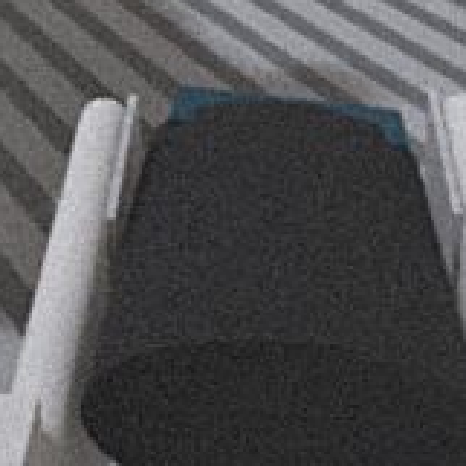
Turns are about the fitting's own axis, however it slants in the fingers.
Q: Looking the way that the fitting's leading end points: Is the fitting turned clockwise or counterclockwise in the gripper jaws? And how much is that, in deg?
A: Clockwise, 7.8°
